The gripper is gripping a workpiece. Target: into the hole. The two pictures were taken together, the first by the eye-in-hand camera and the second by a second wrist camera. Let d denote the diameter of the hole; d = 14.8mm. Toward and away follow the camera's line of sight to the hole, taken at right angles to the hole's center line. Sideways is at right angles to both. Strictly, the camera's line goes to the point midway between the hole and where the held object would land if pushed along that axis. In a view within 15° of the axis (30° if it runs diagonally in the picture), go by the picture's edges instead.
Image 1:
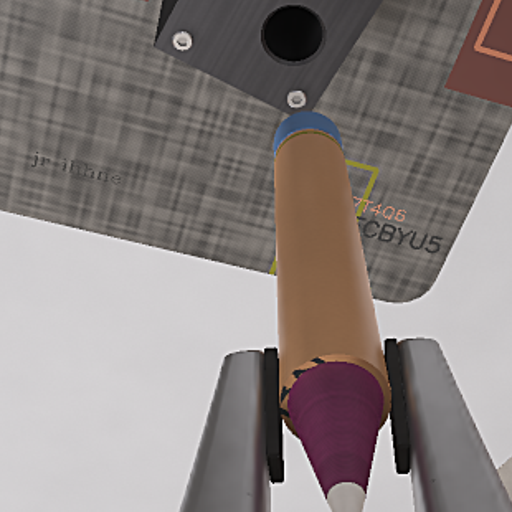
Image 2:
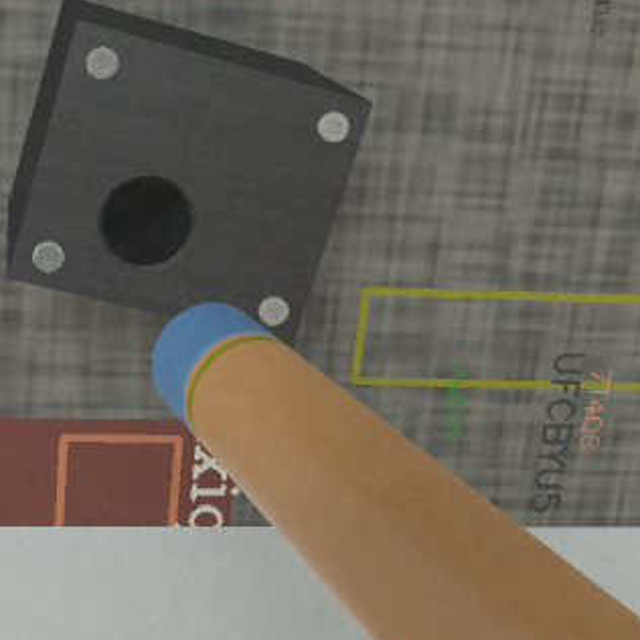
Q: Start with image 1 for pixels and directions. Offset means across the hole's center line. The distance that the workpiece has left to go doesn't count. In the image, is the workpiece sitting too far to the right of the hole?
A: Yes
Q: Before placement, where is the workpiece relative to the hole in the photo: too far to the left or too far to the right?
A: It's too far to the right.
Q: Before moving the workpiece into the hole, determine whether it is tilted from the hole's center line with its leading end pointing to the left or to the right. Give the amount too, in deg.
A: 1° left
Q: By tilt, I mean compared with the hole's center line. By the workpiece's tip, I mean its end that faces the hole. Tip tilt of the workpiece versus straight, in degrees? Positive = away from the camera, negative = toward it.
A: +11°
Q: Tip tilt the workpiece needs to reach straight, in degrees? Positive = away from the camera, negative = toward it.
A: -11°
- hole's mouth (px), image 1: (293, 35)
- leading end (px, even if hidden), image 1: (307, 142)
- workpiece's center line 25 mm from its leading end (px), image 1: (312, 184)
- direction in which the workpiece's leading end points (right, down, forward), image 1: [-0.05, -0.45, 0.89]
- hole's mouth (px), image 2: (147, 224)
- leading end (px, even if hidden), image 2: (205, 357)
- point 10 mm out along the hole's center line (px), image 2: (154, 241)
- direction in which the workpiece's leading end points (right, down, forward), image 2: [-0.31, -0.20, 0.93]
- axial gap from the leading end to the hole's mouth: 54.5 mm
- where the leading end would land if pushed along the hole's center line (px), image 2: (153, 233)
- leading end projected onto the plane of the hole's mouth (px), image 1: (300, 33)
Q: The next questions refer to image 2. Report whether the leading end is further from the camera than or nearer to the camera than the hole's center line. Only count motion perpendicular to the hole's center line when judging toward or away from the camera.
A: further
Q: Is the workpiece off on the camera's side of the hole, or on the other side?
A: the other side
